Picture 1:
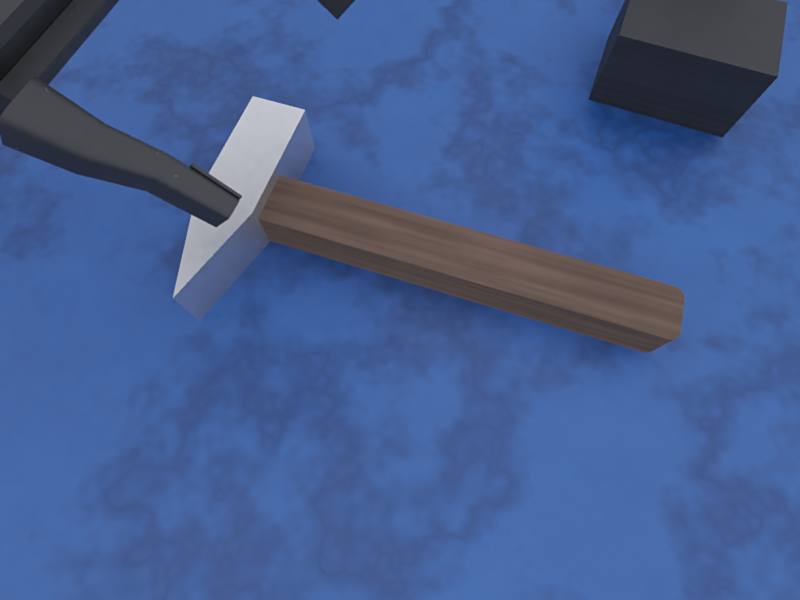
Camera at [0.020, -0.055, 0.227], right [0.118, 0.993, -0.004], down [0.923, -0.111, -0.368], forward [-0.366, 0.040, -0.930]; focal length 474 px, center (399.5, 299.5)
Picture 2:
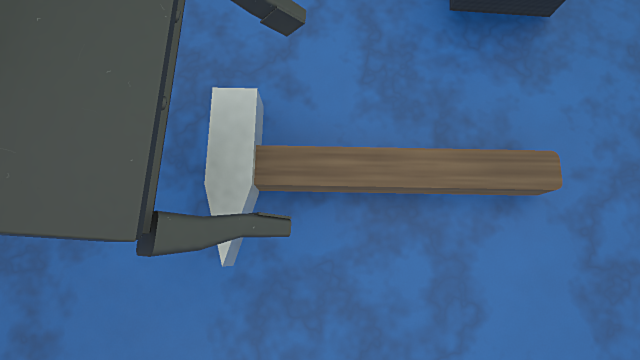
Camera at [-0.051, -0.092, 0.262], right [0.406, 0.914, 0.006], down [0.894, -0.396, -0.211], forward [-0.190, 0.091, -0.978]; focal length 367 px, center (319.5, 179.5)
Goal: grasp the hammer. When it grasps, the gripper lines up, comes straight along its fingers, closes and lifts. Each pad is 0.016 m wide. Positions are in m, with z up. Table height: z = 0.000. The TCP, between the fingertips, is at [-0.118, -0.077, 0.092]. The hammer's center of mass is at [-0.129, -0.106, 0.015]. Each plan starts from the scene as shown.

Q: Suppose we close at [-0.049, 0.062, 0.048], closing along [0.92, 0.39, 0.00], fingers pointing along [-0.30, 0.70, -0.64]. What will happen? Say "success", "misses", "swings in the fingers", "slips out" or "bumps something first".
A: misses

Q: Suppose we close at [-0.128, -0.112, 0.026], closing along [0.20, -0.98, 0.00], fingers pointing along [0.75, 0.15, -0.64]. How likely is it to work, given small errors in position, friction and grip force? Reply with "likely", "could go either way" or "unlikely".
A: could go either way

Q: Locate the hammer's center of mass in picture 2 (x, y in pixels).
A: [252, 162]
